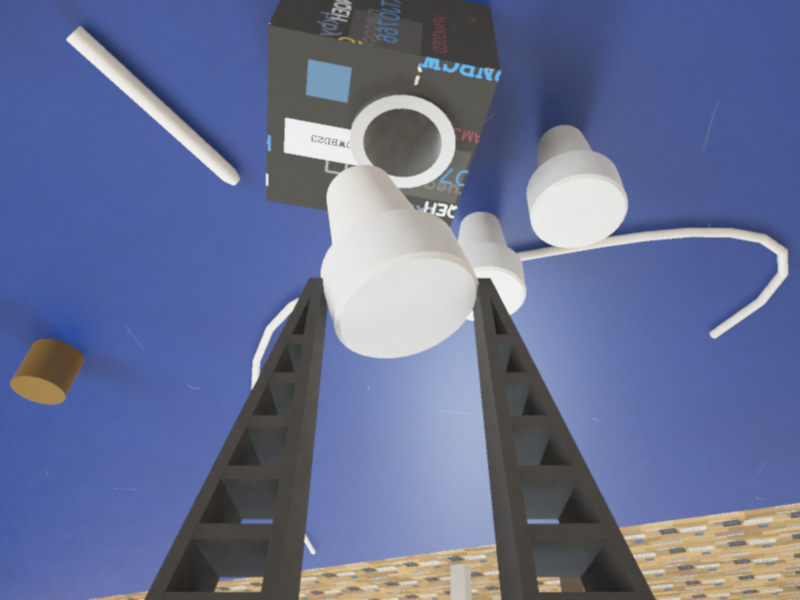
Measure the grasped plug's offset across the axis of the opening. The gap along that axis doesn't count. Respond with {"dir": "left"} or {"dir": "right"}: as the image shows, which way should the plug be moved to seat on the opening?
{"dir": "right"}
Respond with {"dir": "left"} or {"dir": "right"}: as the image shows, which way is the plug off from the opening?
{"dir": "left"}
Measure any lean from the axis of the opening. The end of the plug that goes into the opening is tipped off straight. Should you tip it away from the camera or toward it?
toward
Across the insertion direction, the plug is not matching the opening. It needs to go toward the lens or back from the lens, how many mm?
Back from the lens, 3.1 mm.
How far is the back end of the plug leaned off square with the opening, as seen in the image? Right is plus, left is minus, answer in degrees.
19°
